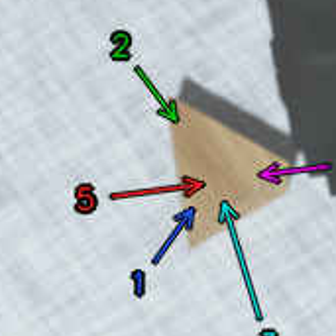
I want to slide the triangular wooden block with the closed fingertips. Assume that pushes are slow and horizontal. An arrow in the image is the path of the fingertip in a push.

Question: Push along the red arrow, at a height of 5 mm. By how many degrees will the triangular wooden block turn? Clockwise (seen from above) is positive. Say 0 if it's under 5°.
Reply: 0
